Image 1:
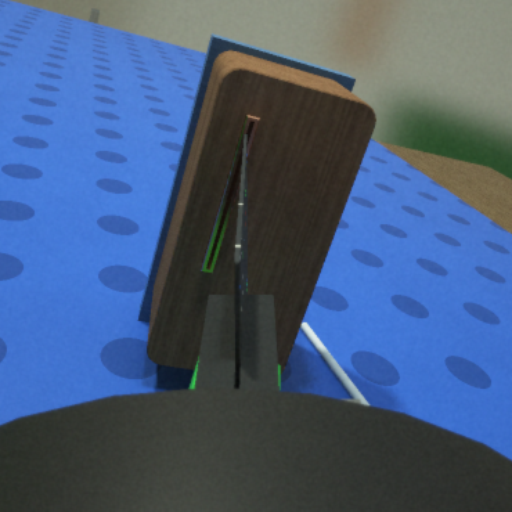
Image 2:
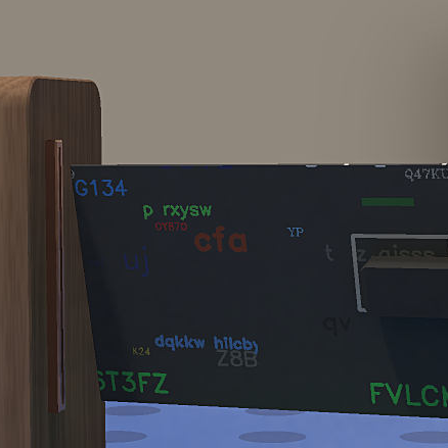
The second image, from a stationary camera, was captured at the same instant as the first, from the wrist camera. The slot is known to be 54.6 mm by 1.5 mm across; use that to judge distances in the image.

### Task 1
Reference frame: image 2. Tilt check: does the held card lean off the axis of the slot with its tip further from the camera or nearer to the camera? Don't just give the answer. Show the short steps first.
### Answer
If it were straight, the held card would be seen about 73° from end-on
It's seen about 66° from end-on
Its rear end leans 73 - 66 = 7° nearer to the camera, so its tip points further from the camera
Answer: Further

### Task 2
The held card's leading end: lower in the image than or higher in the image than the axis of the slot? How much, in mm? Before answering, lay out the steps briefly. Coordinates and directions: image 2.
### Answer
Tip at (86, 284), slot at (61, 275)
Gap along the axis ≈ 3.6 mm
Pushed straight in, it lands at (70, 284)
Its miss has a component of 9.0 px toward the bottom of the picture
Scale that way ≈ 4.7 px/mm
Offset = 9.0 / 4.7 = 1.9 mm
Answer: 1.9 mm lower

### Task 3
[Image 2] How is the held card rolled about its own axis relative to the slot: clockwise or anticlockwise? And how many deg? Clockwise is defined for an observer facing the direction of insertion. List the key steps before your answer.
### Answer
Across its tip, its midline runs from (71, 171) to (100, 394)
Matched to the slot, that would run from (84, 165) to (87, 404)
So it's rolled about 16° anticlockwise
Answer: 16° anticlockwise

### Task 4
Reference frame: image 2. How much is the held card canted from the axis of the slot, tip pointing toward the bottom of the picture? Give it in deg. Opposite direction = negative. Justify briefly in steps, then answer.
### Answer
Tip at (86, 284)
50 mm back along its center line: (309, 290)
If it were straight, that would be at (316, 286)
The difference has a component of 3.2 px toward the bottom of the picture
At about 4.88 px/mm, that's 3.2 / 4.88 = 0.7 mm
Its rear end leans asin(0.7 / 50) = 1° that way, so its tip points toward the top of the picture
Answer: -1

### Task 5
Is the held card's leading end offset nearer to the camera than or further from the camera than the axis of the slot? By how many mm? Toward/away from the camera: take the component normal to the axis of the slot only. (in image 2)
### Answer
6.4 mm further

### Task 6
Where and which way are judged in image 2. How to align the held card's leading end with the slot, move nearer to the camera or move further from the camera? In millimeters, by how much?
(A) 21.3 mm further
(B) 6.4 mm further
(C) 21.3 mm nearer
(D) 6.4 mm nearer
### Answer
D
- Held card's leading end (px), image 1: (246, 213)
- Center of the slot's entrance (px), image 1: (229, 198)
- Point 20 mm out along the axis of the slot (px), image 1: (233, 224)
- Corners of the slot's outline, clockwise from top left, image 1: (249, 123), (253, 124), (210, 267), (206, 266)
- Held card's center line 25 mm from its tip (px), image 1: (244, 247)
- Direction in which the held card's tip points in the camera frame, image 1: [-0.03, -0.32, 0.95]
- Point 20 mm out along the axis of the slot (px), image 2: (152, 276)
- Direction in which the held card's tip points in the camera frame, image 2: [-0.93, 0.03, 0.37]
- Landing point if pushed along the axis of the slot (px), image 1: (245, 209)

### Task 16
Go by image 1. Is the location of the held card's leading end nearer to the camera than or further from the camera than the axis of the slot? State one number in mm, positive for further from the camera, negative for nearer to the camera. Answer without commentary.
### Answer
5.1

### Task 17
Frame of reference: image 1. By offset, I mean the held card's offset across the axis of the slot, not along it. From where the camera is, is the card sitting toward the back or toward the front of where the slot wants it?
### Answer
back
